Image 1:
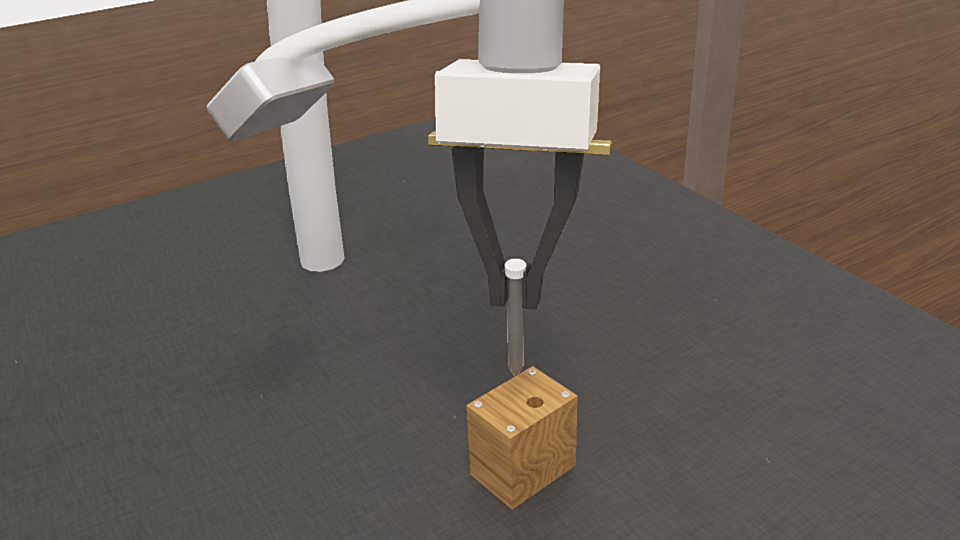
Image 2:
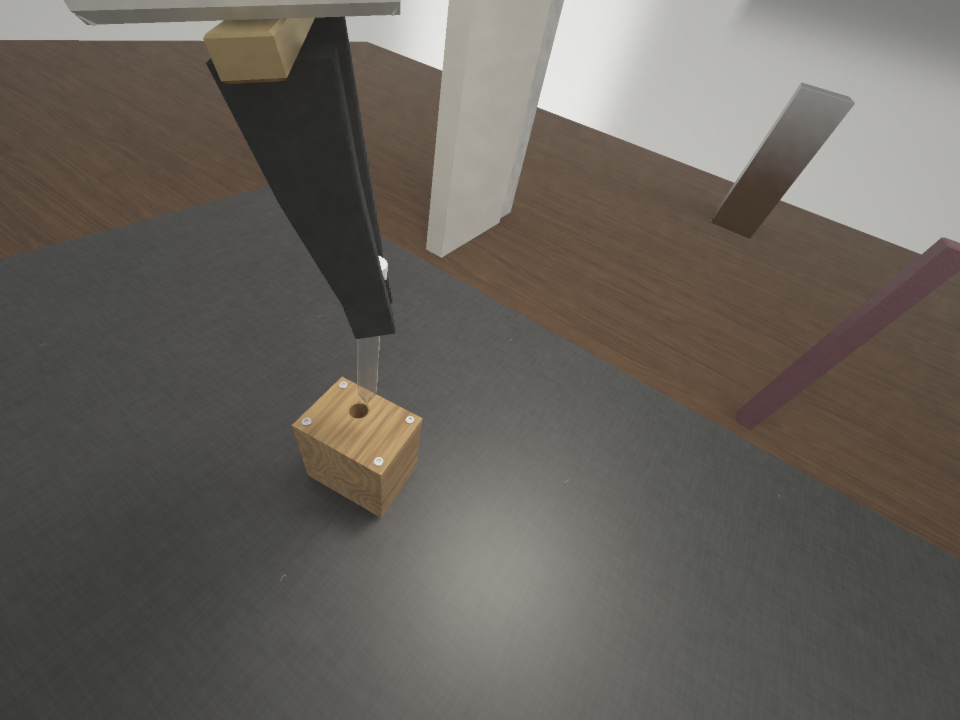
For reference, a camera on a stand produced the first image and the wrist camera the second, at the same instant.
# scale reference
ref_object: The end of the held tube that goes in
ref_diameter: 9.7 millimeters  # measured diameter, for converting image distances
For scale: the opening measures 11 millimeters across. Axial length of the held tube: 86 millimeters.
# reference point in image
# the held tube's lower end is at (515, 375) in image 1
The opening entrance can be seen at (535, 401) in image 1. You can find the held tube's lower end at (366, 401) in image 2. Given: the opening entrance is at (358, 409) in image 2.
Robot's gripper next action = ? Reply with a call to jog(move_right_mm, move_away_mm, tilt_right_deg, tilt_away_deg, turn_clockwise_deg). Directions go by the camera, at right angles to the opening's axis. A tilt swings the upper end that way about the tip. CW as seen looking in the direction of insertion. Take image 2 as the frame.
jog(-4.6, 11.7, -3, -1, 0)
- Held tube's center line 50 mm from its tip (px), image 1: (515, 313)
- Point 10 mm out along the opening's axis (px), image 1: (534, 389)
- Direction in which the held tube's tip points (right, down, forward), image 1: [0.02, 0.82, 0.57]
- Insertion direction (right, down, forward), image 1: [0.04, 0.85, 0.53]
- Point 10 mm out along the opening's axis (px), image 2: (357, 399)
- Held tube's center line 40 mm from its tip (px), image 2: (368, 348)
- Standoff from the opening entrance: 24.0 mm
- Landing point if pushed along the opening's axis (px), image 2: (368, 425)
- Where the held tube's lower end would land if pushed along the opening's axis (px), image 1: (516, 404)
